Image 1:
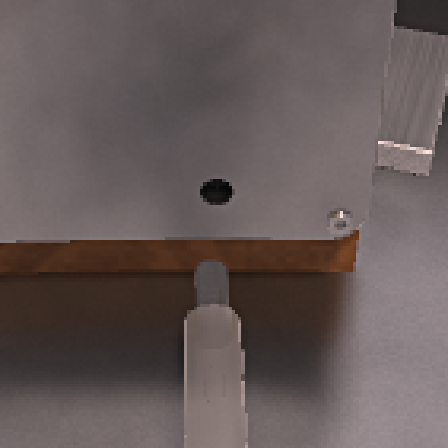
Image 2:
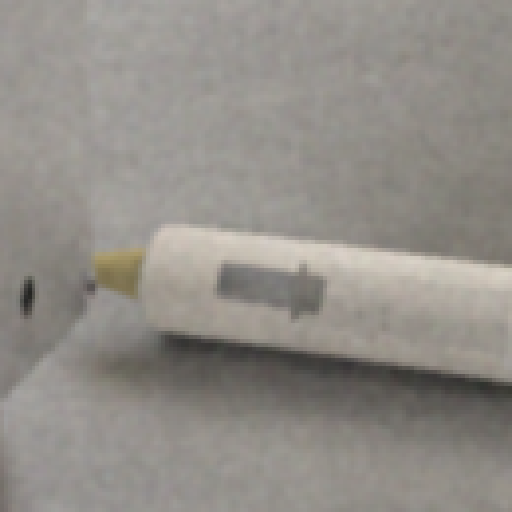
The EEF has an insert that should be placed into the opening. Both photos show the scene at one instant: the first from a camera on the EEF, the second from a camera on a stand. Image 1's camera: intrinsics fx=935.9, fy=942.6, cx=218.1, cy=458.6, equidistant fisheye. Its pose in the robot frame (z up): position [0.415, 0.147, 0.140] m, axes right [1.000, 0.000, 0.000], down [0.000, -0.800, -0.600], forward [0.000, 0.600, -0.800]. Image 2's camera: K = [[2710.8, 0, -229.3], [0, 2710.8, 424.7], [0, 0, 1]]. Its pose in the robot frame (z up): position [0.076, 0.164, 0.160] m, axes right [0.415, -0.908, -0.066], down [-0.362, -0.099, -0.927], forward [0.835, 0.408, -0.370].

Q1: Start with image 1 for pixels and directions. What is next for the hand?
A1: Swing the insert's back end 5.2° towards the camera, pivoting on its tip. Shift the insert 1 mm right and 5 mm away from the camera. Then slide it straight in.
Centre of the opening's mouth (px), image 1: (216, 192)
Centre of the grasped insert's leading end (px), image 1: (211, 271)
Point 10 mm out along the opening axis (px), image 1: (216, 226)
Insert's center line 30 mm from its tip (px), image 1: (215, 428)
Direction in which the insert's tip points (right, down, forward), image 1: [-0.03, -0.85, 0.52]
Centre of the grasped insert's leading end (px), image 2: (220, 279)
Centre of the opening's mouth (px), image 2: (27, 297)
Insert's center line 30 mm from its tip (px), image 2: (444, 314)
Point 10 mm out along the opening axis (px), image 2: (96, 303)
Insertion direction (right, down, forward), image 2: [-0.91, -0.10, 0.41]
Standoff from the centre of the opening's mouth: 28 mm
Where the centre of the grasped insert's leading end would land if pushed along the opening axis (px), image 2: (24, 264)
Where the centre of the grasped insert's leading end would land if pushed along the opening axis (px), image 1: (212, 169)
